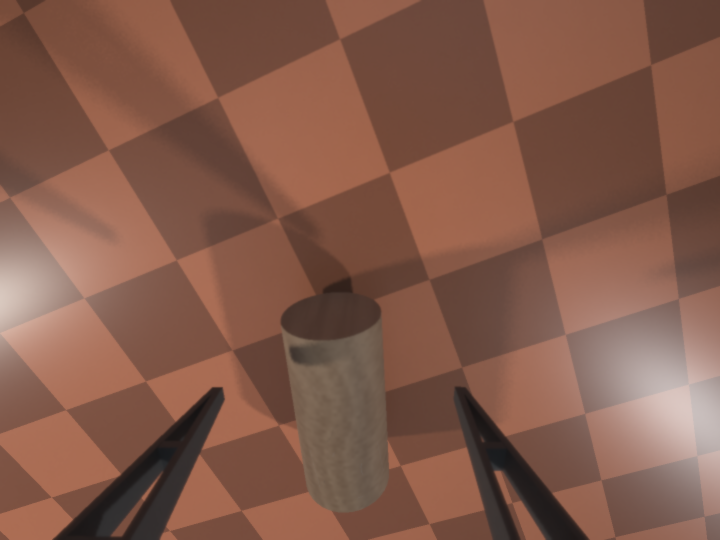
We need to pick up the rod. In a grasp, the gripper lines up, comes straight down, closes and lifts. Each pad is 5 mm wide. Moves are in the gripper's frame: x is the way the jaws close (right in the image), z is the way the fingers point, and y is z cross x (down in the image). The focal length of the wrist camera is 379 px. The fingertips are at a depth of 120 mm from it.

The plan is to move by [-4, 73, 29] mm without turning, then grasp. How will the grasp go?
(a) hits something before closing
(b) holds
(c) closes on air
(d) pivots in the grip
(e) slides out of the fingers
c

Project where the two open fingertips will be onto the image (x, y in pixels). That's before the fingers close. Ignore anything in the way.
[260, 479] and [419, 480]

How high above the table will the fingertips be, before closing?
13 mm

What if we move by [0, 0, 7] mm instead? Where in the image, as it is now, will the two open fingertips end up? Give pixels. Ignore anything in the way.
[230, 379] and [449, 379]

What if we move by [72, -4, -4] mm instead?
[456, 391] and [704, 391]

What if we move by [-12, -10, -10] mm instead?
[163, 388] and [421, 388]

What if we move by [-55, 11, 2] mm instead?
[67, 416] and [283, 417]

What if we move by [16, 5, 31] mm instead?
[292, 351] and [477, 351]

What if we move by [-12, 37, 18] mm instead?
[224, 438] and [407, 439]
